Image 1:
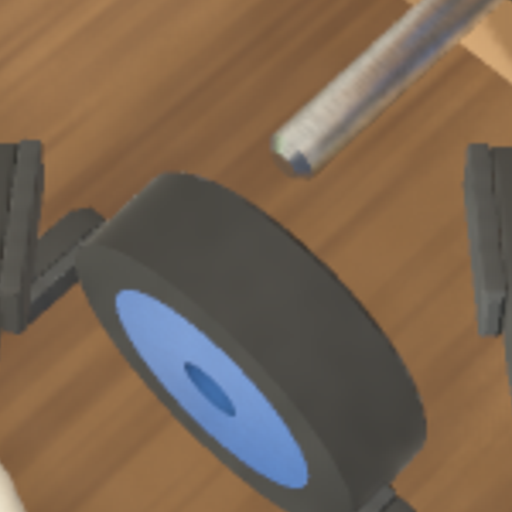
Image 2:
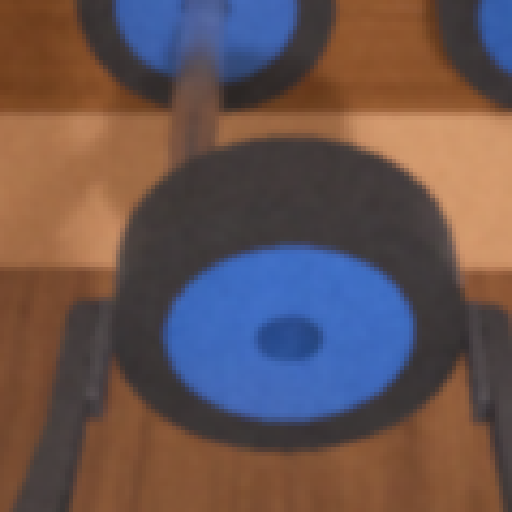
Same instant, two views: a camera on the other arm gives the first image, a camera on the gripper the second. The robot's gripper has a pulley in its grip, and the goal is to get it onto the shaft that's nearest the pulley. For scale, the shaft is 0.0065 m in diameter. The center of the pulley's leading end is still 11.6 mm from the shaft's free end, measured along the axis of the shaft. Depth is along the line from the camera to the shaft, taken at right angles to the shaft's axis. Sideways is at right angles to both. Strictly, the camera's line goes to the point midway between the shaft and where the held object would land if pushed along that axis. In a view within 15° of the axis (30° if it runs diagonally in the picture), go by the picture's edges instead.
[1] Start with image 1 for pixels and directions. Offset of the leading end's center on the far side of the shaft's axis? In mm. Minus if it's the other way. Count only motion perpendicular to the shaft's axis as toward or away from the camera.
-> -3.3
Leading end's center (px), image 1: (288, 310)
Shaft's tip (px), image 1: (283, 164)
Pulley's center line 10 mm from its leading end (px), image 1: (221, 377)
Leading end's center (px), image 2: (286, 266)
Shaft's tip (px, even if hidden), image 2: (188, 197)
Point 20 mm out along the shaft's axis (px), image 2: (178, 313)
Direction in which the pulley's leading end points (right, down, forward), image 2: [-0.04, -0.62, 0.79]
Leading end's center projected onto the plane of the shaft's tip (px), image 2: (286, 201)
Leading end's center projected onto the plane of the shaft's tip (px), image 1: (364, 236)
